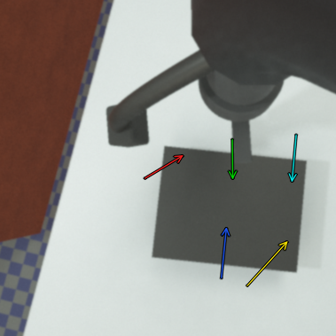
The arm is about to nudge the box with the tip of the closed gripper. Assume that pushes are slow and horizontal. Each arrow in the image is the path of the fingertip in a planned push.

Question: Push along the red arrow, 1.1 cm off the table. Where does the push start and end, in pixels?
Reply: From [144, 178] to [182, 155]

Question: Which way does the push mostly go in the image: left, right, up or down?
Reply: right

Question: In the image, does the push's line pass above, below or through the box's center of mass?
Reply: Above it

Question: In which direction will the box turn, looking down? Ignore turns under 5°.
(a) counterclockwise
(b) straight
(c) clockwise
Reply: c
